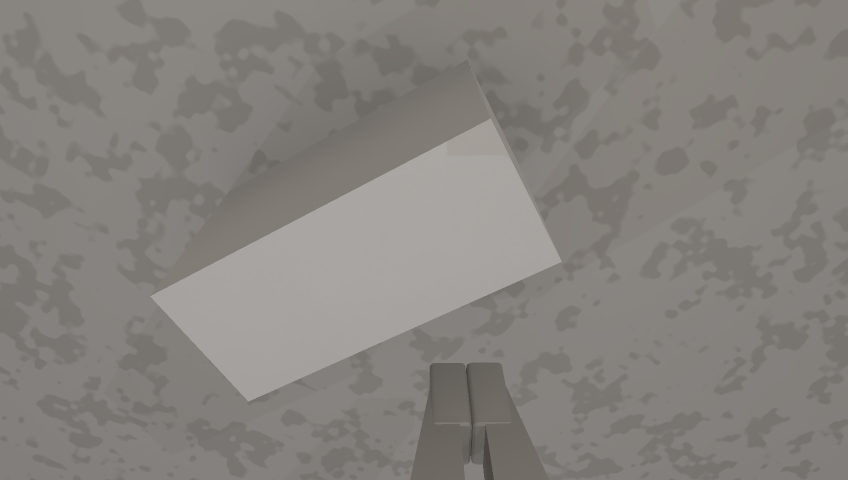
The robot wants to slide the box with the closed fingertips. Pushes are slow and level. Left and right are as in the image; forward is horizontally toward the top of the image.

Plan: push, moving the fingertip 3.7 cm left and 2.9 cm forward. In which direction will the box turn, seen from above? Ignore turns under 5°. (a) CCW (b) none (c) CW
c
